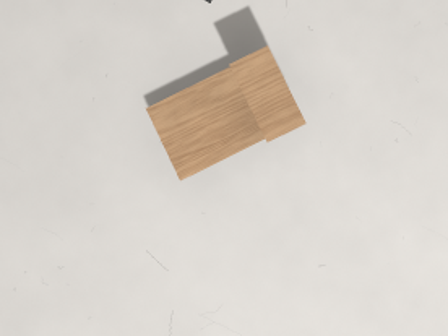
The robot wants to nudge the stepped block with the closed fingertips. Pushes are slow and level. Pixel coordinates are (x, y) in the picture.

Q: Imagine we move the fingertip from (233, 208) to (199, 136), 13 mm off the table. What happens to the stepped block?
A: It slides, and turns clockwise by about 35° (seen from above).
